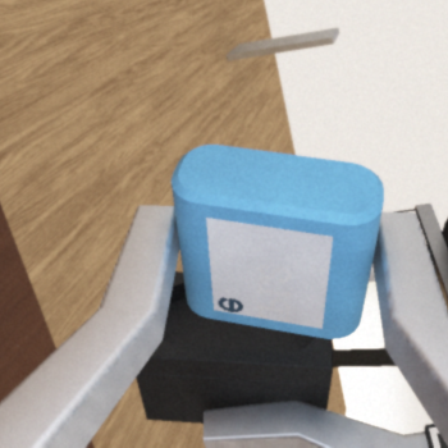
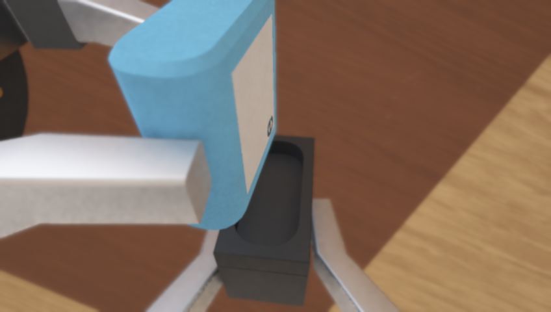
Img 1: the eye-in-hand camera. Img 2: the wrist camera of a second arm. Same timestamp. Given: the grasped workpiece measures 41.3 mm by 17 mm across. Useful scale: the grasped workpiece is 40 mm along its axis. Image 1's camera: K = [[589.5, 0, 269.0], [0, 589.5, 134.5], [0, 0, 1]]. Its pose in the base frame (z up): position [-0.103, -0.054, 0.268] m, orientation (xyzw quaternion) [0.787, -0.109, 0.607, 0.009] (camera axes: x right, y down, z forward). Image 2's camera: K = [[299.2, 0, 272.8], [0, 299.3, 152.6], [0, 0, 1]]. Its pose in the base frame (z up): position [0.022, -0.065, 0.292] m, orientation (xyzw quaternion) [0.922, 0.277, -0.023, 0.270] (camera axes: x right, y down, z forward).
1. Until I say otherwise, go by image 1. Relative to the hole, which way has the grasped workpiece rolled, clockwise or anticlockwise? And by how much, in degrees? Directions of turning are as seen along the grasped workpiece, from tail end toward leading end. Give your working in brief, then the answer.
Across its leading end, its midline runs from (195, 287) to (355, 314)
Matched to the hole, that would run from (193, 295) to (355, 305)
So it's rolled about 7° clockwise
Final answer: clockwise, 7 deg

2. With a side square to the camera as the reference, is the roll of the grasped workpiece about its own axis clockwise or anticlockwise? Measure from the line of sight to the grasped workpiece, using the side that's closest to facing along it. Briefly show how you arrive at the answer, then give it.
Across its leading end, its midline runs from (195, 287) to (355, 314)
Square to the camera, that would run from (193, 298) to (355, 302)
So it's rolled about 9° clockwise
Final answer: clockwise

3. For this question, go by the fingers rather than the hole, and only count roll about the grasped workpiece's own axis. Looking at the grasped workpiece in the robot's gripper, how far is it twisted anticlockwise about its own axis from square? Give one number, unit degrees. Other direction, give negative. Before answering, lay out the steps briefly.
Across its leading end, its midline runs from (195, 287) to (355, 314)
Square in the fingers, that would run from (193, 298) to (355, 302)
So it's rolled about 9° clockwise
Final answer: -9

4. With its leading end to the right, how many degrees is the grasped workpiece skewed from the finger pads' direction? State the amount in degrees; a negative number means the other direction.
0

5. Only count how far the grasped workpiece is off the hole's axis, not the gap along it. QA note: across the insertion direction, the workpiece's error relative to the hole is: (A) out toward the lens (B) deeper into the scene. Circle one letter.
A
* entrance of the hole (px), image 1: (236, 315)
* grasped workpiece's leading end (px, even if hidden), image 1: (274, 300)
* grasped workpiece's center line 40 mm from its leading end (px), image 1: (277, 177)
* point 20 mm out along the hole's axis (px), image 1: (234, 268)
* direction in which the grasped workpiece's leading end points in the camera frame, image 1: [-0.01, 0.77, 0.63]
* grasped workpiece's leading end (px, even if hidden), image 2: (232, 164)
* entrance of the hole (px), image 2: (272, 185)
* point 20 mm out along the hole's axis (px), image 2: (270, 141)
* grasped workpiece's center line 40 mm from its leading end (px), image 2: (205, 6)
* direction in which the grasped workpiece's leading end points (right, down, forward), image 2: [0.02, 0.70, 0.71]
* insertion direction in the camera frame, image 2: [0.02, 0.70, 0.71]
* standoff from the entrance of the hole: 20.6 mm
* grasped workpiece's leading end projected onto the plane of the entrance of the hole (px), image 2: (239, 208)
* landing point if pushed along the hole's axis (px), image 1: (272, 348)
